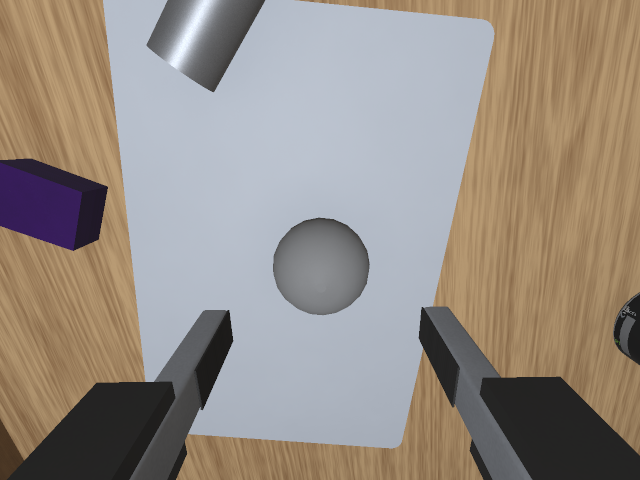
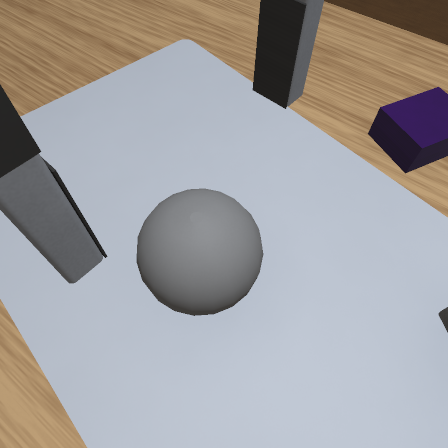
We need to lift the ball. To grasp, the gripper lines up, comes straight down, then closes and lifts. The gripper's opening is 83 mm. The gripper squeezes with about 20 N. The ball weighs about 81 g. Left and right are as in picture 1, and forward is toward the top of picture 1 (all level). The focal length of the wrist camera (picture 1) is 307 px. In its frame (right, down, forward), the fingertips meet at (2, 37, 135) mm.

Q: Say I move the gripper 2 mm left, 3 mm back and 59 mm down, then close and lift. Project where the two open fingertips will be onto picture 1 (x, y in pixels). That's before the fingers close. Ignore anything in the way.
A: (255, 275) and (387, 272)

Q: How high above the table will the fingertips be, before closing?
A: 45 mm

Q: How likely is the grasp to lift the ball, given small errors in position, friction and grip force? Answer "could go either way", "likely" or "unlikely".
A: could go either way

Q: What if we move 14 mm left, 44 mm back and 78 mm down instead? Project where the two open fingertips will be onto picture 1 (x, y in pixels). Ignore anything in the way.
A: (247, 316) and (361, 314)

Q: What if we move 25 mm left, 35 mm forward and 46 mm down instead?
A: (203, 221) and (354, 218)

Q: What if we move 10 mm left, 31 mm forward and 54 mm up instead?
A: (116, 343) and (457, 338)

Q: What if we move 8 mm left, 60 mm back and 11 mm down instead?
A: (231, 409) and (386, 408)

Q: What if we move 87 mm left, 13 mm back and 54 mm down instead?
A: (118, 293) and (250, 290)

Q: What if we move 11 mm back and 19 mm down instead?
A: (243, 322) and (406, 320)

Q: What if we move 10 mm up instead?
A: (226, 338) and (428, 336)

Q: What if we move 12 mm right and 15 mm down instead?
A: (264, 308) and (435, 305)
